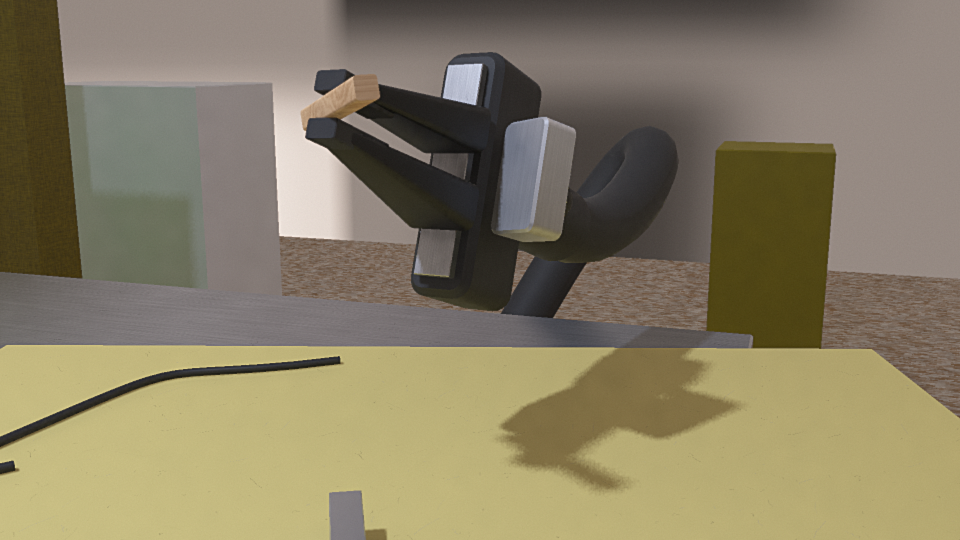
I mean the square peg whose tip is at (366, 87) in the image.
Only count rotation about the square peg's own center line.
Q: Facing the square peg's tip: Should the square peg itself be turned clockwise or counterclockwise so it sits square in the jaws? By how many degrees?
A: clockwise, 20 degrees

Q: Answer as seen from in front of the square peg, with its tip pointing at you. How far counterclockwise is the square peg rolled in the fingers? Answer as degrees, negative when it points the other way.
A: 20
